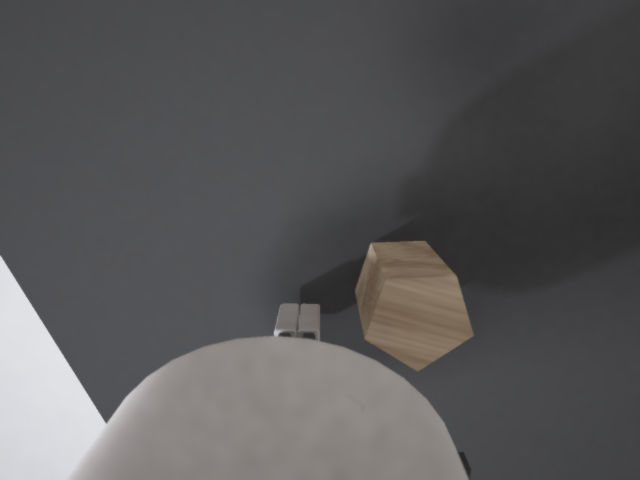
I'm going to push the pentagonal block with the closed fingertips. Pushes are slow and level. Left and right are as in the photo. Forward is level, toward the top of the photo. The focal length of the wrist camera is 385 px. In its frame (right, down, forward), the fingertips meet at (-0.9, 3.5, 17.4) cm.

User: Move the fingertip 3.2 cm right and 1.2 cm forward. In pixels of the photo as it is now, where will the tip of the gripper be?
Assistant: (372, 294)

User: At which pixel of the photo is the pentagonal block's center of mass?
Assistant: (407, 296)

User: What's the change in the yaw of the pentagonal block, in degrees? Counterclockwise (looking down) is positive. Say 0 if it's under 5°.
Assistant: 0
